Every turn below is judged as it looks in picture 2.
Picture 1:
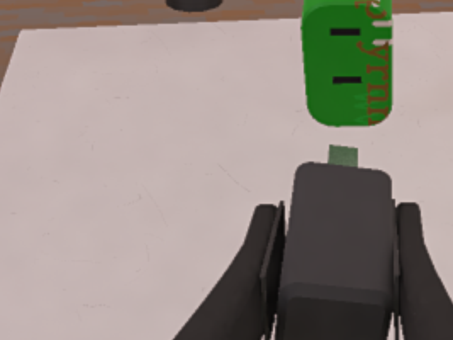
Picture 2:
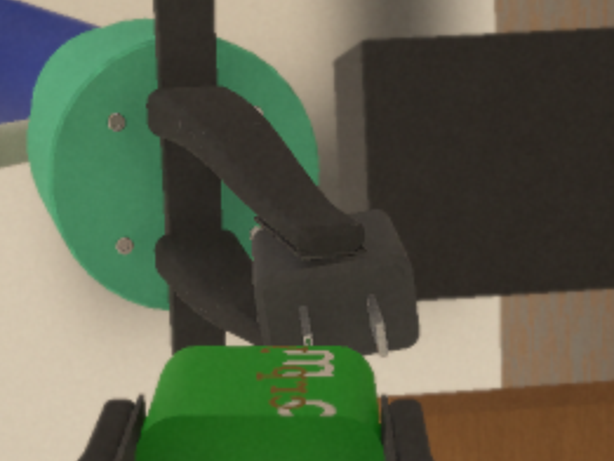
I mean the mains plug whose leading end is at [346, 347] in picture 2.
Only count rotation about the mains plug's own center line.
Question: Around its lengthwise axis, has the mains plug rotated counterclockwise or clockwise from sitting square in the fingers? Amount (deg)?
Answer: 9 degrees counterclockwise
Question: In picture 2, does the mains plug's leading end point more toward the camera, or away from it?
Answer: toward
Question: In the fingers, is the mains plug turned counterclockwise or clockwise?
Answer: counterclockwise
